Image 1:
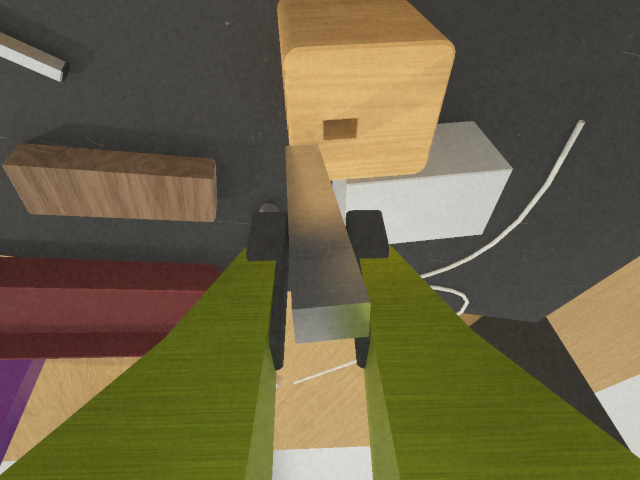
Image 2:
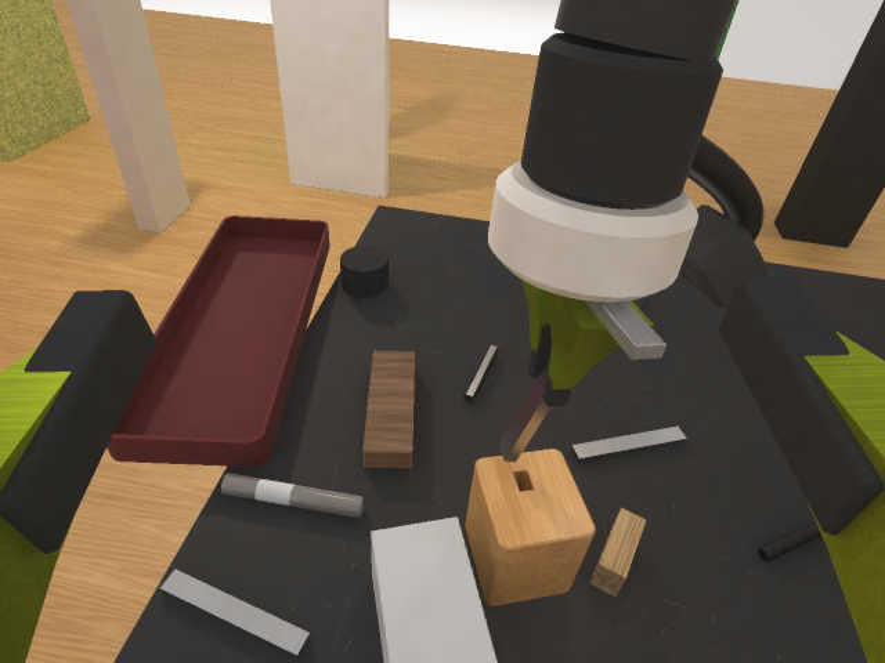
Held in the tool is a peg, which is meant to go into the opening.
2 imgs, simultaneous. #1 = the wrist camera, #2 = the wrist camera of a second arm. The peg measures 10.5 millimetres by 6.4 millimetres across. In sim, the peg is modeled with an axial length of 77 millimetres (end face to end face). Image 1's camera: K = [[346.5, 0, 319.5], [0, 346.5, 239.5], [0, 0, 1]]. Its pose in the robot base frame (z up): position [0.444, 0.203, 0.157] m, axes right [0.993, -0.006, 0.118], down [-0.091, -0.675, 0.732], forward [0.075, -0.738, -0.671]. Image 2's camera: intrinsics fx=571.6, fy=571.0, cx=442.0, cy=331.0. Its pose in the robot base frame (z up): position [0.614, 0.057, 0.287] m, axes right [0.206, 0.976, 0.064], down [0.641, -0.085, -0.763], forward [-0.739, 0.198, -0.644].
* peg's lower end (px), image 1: (302, 155)
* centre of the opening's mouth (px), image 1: (340, 130)
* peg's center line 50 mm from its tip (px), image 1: (315, 229)
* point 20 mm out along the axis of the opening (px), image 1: (351, 166)
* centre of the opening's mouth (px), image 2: (523, 480)
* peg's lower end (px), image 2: (507, 453)
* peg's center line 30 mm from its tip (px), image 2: (532, 411)
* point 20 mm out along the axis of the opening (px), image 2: (530, 454)
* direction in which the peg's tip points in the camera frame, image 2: [-0.34, 0.76, 0.55]
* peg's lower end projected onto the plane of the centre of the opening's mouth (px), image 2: (505, 459)
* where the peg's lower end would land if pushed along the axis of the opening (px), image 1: (300, 146)
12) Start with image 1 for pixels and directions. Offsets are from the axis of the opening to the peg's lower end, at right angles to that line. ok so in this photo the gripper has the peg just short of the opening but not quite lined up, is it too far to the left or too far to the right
too far to the left
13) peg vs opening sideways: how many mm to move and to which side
13.9 mm, right
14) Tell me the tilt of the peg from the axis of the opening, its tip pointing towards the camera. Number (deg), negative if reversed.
-16
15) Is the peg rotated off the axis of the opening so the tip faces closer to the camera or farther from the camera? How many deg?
farther, 16°
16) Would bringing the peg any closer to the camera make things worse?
No
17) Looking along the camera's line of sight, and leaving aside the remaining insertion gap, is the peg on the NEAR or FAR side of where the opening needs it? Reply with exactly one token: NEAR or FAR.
FAR
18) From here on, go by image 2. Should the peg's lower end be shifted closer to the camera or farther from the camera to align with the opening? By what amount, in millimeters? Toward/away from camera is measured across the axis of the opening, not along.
closer, 9.2 mm
